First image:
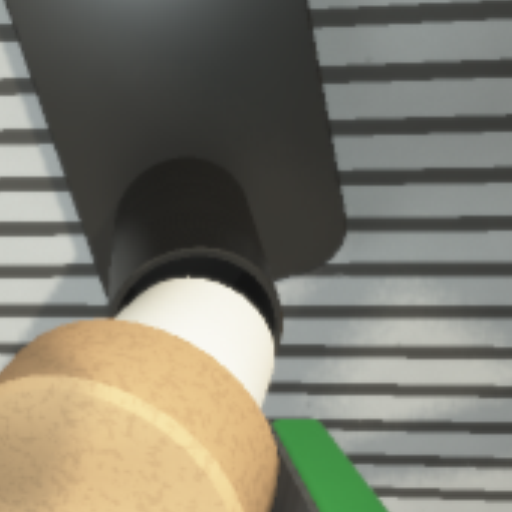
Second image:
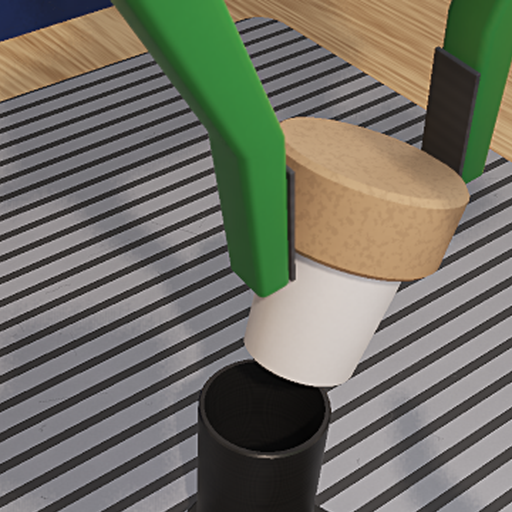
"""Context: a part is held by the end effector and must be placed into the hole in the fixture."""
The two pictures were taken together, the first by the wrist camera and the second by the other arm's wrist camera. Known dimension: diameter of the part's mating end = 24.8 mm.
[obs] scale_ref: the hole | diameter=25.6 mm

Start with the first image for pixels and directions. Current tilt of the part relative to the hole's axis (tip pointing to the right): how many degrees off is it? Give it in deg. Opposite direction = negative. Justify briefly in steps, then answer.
Tip at (194, 350)
30 mm back along its center line: (114, 473)
If it were straight, that would be at (207, 474)
The difference has a component of 93.9 px to the left
At about 9.12 px/mm, that's 93.9 / 9.12 = 10.3 mm
Its rear end leans asin(10.3 / 30) = 20° that way, so its tip points to the right
Final answer: 20
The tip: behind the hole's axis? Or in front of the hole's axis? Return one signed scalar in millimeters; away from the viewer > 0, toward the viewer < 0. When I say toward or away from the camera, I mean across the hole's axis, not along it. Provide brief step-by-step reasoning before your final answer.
The first image: tip at (194, 350), hole at (192, 331)
The second image: tip at (298, 353), hole at (264, 404)
Let g be the gap along the axis, d the offset away from the first image's camera, and s the offset to the right in the first image
s ≈ -0.1 mm
In the first image it looks 2.6 mm out along the axis: 0.44 g + 0.9 d = 2.6
In the second image it looks 10.3 mm out along the axis: 0.67 g + 0.45 d - 0.59 s = 10.3
Solving: g = 19.9 mm, d = -6.8 mm
Final answer: -6.8
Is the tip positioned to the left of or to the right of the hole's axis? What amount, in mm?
Left, 0.1 mm
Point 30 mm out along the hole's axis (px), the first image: (203, 429)
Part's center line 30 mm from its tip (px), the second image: (353, 207)
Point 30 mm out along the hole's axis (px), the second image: (275, 296)
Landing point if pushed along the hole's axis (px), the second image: (289, 421)
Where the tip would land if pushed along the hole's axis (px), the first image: (188, 293)
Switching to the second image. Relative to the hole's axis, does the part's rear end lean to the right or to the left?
Right
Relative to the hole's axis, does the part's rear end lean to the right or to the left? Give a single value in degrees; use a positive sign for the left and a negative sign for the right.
-12
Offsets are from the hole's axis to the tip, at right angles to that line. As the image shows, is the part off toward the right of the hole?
Yes
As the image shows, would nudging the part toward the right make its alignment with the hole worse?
Yes
